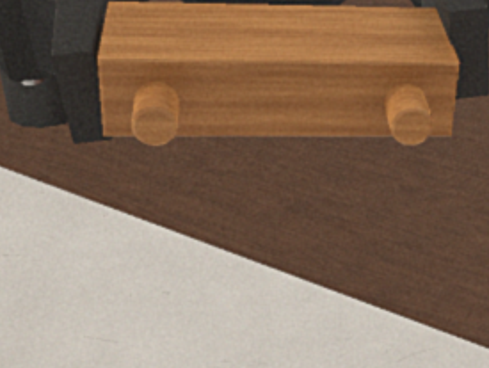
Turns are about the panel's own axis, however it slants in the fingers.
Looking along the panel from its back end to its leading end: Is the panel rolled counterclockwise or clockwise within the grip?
Counterclockwise
